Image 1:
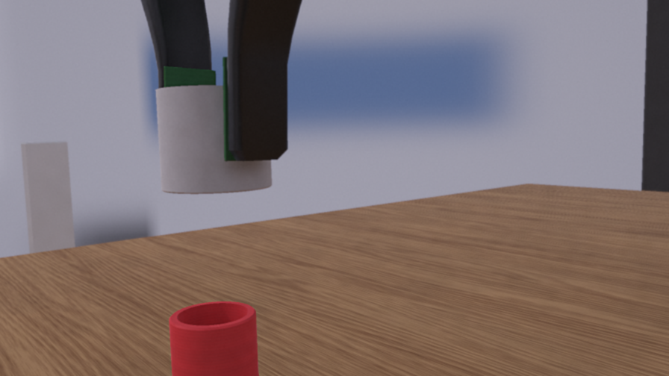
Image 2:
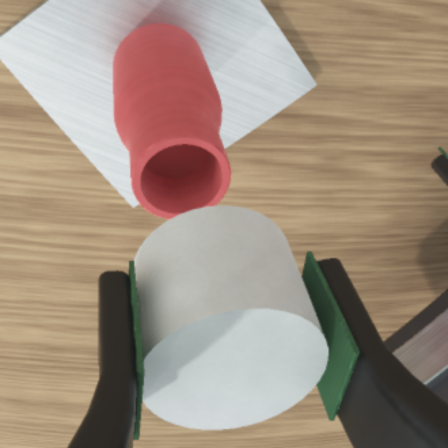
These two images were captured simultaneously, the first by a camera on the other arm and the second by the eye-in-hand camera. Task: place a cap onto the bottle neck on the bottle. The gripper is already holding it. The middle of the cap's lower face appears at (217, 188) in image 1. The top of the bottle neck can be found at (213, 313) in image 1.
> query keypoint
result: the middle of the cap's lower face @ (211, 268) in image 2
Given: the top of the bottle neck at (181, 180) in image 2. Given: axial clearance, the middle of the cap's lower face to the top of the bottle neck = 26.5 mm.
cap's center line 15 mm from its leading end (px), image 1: (214, 114)
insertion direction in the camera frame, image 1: [0.02, 0.99, 0.10]
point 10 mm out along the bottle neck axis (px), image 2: (188, 212)
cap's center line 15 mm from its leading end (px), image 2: (228, 345)
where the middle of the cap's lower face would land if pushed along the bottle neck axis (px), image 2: (190, 171)
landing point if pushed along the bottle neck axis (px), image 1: (223, 313)
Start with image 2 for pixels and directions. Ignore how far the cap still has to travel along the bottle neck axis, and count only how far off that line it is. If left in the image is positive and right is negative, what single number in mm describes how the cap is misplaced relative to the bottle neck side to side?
-1.8 mm
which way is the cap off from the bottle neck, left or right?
right
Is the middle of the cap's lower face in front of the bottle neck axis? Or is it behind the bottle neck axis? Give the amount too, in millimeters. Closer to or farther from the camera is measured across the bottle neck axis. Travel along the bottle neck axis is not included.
in front, 1.3 mm
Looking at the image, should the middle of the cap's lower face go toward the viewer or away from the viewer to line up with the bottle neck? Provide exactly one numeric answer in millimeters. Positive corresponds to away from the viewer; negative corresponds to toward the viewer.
1.3
